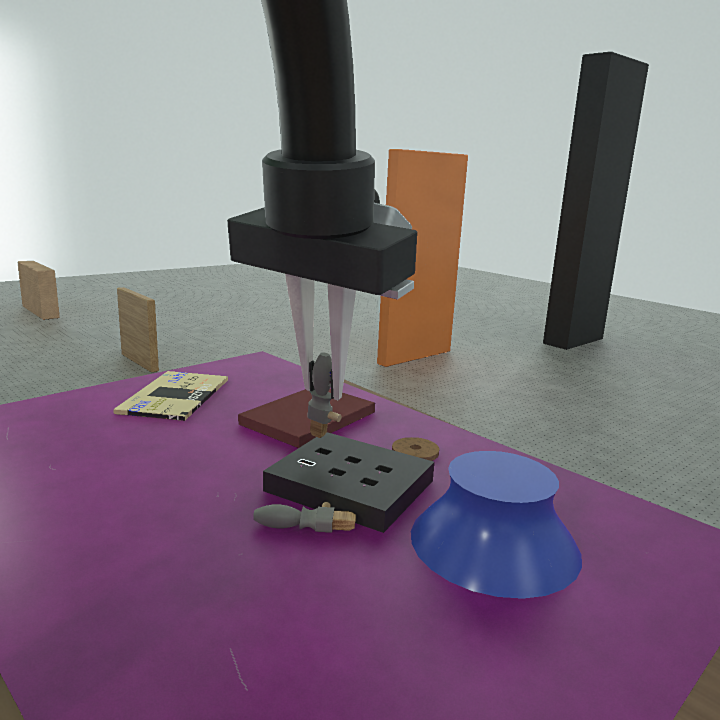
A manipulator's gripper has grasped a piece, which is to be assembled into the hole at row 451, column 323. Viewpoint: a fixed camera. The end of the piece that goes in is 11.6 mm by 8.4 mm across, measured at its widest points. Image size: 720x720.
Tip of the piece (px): (318, 435)
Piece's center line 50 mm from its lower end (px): (322, 377)
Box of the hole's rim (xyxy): [314, 447, 332, 454]
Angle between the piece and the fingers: 7°
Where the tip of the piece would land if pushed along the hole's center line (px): (317, 456)
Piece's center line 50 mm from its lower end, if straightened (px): (319, 375)
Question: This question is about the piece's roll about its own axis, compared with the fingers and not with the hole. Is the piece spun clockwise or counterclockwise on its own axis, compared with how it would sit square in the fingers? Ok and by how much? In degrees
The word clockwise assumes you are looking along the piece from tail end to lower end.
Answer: Hard to tell from this view: probably between 27° clockwise and 5° counterclockwise. A closer look or another angle would help.
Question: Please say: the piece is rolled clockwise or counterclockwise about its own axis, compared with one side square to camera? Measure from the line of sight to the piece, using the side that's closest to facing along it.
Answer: Clockwise
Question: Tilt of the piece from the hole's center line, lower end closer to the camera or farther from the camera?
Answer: Farther
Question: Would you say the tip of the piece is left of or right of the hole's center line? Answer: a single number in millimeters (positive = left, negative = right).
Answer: 5
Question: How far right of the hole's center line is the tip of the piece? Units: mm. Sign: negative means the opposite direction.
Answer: -5
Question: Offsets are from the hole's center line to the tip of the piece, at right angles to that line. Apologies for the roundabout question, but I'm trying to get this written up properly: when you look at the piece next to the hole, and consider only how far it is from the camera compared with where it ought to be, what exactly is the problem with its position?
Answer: It's too close to the camera
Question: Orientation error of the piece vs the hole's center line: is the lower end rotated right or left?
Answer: Left
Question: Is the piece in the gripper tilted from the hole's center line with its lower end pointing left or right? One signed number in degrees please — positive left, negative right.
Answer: 3
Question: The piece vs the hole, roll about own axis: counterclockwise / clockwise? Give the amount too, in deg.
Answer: Unclear from this view: probably between 10° clockwise and 22° counterclockwise. I'd look again from closer, or from another side.
